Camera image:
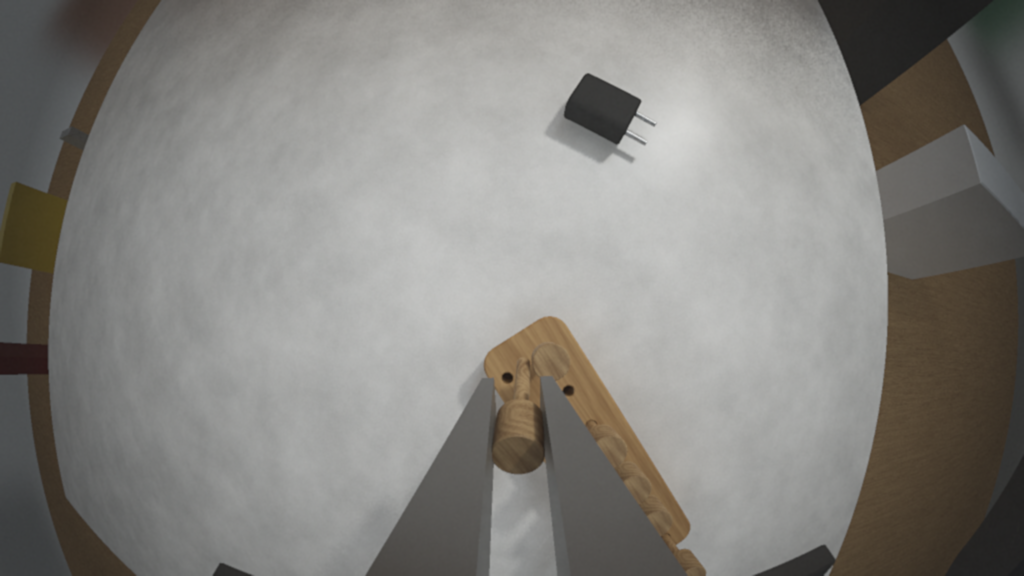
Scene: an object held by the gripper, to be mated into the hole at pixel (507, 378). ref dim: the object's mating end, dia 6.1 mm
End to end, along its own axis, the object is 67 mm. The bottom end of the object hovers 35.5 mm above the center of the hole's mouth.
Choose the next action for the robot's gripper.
Tilt the object's back end 20 degrees up in the image, pivoting on its tip. Shift the object 9.1 mm left and 12.4 mm down in the image. Then guide it straight in.
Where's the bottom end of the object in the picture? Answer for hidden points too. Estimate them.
(523, 362)
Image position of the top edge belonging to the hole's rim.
(507, 372)
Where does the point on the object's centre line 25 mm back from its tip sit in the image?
(521, 388)
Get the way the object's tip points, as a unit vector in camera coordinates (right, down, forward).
[0.04, -0.23, 0.97]
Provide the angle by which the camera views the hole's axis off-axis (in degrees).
8
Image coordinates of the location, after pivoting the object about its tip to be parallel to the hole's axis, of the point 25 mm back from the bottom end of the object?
(523, 367)
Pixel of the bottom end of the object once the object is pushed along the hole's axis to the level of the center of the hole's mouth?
(523, 356)
